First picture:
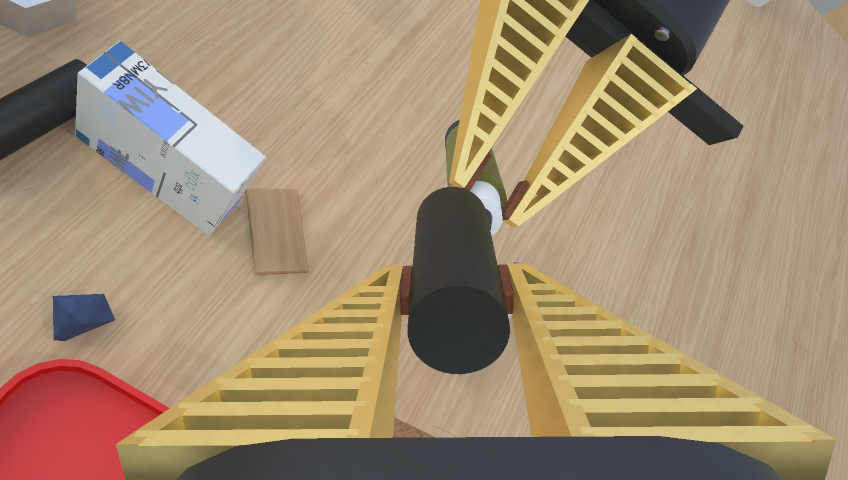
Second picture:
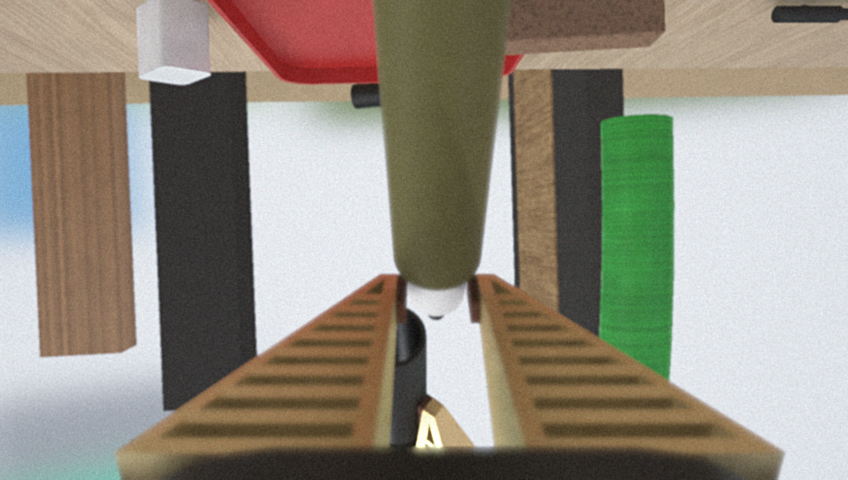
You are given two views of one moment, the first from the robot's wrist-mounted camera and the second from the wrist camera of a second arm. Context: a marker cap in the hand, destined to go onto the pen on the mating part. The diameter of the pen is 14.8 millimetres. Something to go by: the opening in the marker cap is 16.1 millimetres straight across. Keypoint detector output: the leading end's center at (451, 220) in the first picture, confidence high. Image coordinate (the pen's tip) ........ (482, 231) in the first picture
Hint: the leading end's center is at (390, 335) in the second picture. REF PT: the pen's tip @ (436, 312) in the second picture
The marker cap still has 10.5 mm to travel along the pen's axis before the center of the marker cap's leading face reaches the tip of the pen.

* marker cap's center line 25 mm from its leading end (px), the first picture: (454, 258)
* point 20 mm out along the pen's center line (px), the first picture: (487, 260)
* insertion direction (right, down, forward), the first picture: [0.02, -0.39, 0.92]
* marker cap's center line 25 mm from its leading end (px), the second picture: (394, 375)
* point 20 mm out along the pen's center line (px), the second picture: (435, 349)
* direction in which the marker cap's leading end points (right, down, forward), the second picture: [-0.01, -0.60, -0.80]
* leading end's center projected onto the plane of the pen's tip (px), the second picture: (388, 315)
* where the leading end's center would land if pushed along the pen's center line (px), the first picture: (451, 206)
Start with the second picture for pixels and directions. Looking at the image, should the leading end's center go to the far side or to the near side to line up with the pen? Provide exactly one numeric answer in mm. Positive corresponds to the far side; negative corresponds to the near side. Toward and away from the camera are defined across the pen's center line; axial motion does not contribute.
0.1
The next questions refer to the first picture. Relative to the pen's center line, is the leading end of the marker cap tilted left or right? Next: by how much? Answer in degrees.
0°
